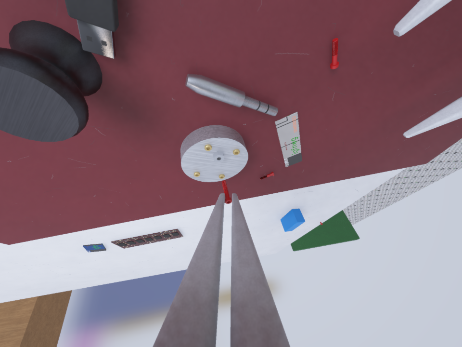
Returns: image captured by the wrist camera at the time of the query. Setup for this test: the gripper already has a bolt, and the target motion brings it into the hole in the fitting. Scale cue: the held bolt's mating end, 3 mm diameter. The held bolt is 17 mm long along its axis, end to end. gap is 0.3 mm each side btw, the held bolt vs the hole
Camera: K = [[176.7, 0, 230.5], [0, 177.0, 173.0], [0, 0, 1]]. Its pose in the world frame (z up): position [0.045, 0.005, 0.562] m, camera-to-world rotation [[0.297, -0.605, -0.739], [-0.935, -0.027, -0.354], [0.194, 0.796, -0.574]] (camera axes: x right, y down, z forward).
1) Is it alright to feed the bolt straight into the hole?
Not yet. Tilt the bolt's tail end 3 degrees to the far side, pivoting on its tip. Move the bolt 3.8 mm to the far side. Then push it straight in.
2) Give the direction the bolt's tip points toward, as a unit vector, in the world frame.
[-0.05, 0.01, -1.00]
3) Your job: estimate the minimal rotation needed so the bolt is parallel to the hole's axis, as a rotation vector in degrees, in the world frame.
[-1, -3, 0]
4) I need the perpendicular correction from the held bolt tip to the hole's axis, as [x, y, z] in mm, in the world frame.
[-3.5, -1.4, 0.0]
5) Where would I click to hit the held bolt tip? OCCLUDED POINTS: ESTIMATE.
[223, 181]
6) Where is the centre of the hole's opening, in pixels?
[219, 158]
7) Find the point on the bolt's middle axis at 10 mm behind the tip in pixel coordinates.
[226, 193]
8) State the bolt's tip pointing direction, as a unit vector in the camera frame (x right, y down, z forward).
[-0.22, -0.76, 0.61]
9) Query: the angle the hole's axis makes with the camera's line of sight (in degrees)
50
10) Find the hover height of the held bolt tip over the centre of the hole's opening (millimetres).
24.2
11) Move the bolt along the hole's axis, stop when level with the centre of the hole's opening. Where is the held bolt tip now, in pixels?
[218, 155]
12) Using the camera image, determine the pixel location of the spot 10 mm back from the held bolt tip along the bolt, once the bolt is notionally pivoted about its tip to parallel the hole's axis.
[226, 194]
